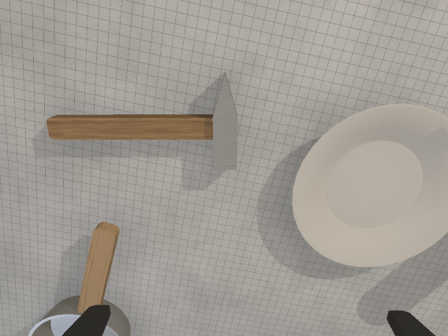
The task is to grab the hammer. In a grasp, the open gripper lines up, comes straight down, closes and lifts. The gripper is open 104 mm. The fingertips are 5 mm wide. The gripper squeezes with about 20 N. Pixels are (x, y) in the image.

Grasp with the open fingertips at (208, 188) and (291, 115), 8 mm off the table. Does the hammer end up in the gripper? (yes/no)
no
